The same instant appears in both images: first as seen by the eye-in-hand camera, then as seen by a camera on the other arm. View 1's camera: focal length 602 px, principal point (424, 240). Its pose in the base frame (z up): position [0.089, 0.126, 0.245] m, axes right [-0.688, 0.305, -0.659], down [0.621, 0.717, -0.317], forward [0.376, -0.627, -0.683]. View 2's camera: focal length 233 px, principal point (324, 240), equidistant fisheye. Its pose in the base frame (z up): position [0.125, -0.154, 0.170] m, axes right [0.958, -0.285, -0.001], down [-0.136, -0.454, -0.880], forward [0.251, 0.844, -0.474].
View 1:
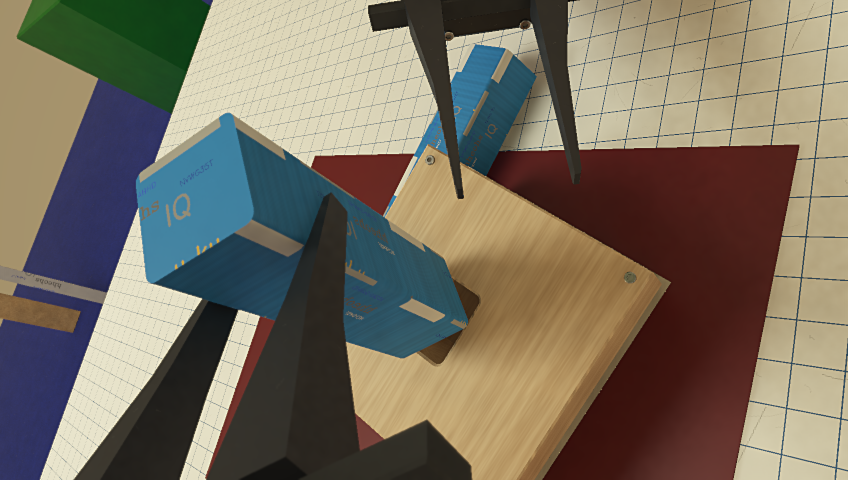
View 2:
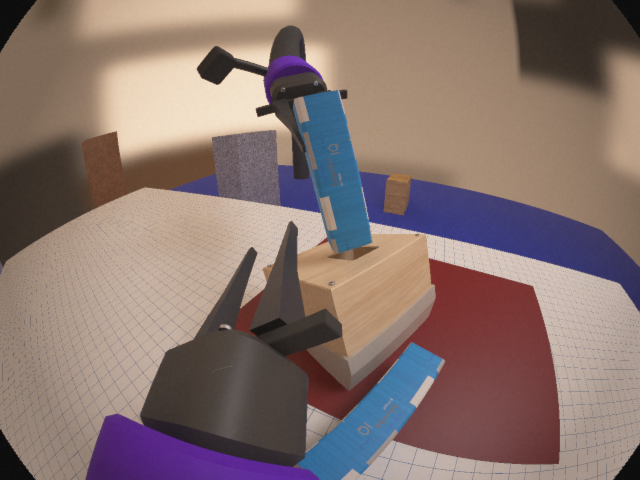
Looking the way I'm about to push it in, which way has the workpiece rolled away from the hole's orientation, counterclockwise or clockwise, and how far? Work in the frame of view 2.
Clockwise, 31°.

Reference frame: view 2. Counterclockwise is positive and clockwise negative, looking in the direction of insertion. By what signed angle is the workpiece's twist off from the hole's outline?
-31°

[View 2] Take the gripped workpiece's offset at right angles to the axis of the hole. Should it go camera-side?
No.

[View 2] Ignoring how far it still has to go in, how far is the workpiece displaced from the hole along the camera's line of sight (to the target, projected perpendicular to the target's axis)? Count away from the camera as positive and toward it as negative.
-0.9 mm

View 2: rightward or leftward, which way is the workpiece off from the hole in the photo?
leftward

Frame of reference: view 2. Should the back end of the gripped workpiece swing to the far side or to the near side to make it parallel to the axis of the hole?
far side

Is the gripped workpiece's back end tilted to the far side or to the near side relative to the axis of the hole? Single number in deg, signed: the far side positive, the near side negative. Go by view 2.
-10
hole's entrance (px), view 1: (429, 310)
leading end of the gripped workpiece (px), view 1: (420, 306)
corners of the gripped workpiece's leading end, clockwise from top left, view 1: (376, 289), (442, 253), (470, 325), (399, 361)
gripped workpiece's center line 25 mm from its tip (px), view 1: (388, 291)
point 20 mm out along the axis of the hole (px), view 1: (406, 308)
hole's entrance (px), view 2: (353, 252)
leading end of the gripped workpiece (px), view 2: (349, 241)
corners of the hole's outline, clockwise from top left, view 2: (326, 257), (353, 245), (379, 246), (352, 260)
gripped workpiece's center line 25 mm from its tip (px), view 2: (342, 212)
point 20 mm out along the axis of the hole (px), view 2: (347, 228)
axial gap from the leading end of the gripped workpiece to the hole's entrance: 9.6 mm
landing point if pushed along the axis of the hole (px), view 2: (351, 252)
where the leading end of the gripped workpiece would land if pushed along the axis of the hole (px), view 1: (431, 307)

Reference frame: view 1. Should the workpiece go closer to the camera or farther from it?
Farther

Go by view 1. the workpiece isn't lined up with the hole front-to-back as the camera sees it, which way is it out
forward, toward the camera
